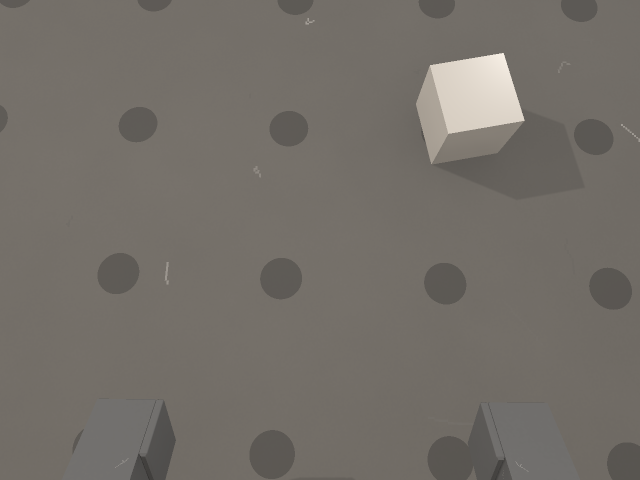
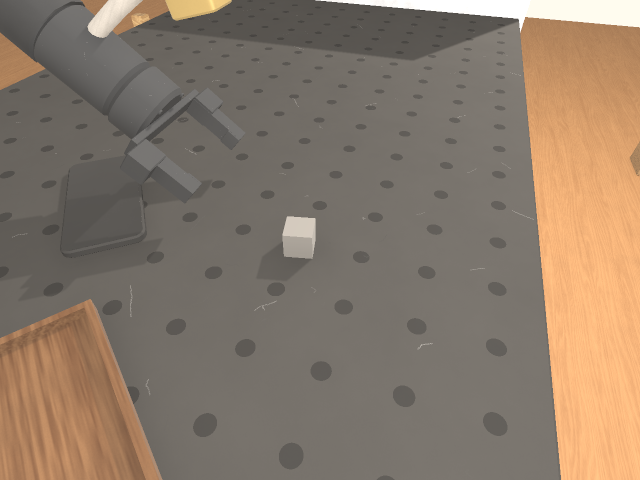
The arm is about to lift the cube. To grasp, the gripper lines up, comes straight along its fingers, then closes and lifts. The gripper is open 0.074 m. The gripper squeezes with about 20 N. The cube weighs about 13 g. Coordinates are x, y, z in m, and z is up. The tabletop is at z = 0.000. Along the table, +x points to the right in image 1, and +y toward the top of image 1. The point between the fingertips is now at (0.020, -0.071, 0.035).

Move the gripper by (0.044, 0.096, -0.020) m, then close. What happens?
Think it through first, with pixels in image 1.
Open fingertips: (343, 106) and (567, 107)
Their height above the table: 0.014 m
Way in: clear.
The fingers overlap it by 0.017 m from their tips.
Width at the pads: 0.025 m
Once gripped, the pads press on it head-on.
Weight: about 13 g
Center of mass: (465, 111)
The pads can hold that.
Answer: It's held firmly, and lifts cleanly.
